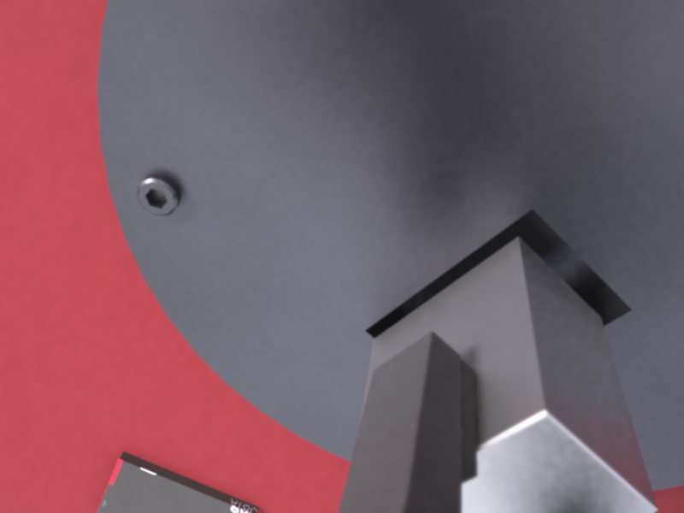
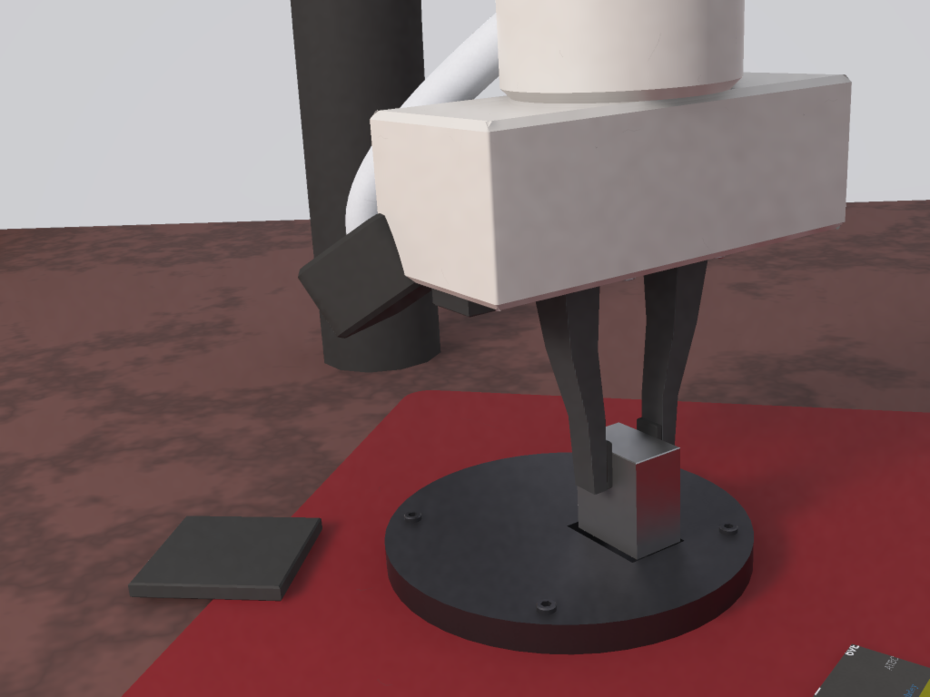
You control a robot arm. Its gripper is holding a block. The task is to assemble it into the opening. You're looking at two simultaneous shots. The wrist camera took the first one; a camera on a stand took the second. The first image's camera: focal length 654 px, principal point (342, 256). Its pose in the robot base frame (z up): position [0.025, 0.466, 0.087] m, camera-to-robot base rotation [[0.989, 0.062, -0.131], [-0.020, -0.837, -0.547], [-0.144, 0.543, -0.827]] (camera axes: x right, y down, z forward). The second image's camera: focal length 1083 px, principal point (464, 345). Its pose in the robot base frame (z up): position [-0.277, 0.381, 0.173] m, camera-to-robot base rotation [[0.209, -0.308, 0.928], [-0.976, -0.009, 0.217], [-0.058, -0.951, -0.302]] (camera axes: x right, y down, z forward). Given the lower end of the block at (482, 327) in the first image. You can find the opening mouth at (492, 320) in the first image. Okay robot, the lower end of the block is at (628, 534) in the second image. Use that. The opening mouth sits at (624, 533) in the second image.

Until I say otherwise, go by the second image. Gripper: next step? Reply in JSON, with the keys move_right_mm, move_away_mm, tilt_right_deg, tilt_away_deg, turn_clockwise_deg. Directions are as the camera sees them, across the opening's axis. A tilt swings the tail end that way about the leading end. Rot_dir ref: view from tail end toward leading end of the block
{"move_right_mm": -1.2, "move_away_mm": 1.4, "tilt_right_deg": 0, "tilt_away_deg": 0, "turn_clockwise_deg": 0}
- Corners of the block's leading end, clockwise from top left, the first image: (373, 338), (518, 235), (600, 316), (452, 404)
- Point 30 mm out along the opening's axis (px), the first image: (505, 493)
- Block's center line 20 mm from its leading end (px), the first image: (487, 431)
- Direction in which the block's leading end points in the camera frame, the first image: [0.14, -0.54, 0.83]
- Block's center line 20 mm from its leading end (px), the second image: (627, 477)
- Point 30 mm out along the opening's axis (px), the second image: (623, 446)
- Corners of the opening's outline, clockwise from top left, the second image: (566, 525), (617, 506), (684, 540), (632, 562)
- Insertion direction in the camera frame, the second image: [0.06, 0.95, 0.30]
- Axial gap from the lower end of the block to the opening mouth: 0.2 mm
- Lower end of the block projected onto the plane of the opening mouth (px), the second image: (628, 535)
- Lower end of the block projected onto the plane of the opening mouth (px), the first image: (482, 327)
